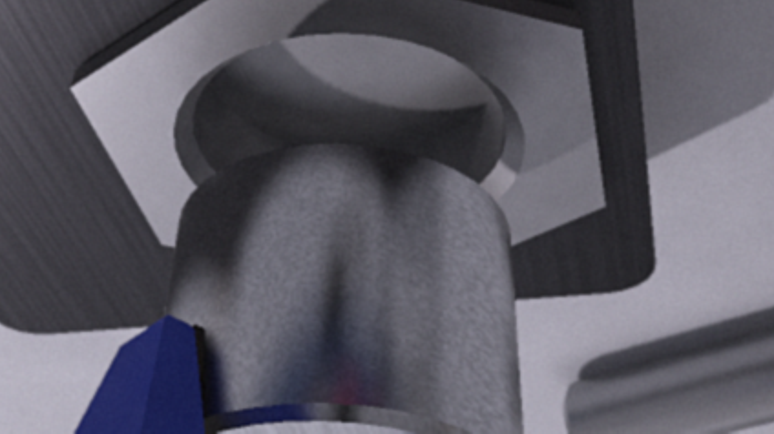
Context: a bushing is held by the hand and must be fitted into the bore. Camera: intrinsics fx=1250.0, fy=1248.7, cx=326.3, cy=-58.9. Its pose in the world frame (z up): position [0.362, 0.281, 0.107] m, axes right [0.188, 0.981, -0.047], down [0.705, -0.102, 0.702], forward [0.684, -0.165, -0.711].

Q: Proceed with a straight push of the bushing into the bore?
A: Yes. It's lined up and straight, so guide it straight in.

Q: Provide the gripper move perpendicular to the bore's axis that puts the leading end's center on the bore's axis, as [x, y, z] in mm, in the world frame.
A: [-0.1, 0.1, 0.0]

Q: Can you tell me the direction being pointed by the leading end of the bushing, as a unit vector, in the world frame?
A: [-0.01, 0.00, -1.00]

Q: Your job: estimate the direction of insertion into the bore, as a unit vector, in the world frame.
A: [0.00, 0.00, -1.00]

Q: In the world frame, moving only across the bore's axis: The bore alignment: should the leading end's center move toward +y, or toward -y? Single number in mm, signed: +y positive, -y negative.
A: 0.1

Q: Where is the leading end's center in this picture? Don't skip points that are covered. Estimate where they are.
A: [343, 241]

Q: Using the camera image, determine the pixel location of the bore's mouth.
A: [348, 149]

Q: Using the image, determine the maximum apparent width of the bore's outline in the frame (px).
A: 317 px

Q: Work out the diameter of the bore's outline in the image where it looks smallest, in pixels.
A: 188 px

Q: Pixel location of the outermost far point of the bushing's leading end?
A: [340, 323]

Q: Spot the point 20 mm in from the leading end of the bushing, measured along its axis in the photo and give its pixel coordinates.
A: [336, 420]

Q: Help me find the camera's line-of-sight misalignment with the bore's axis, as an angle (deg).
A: 54.1 deg

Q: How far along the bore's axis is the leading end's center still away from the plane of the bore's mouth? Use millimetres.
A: 12.3 mm

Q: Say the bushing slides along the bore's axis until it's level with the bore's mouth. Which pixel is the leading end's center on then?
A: [347, 150]

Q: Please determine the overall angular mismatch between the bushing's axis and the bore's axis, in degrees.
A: 0.4 deg
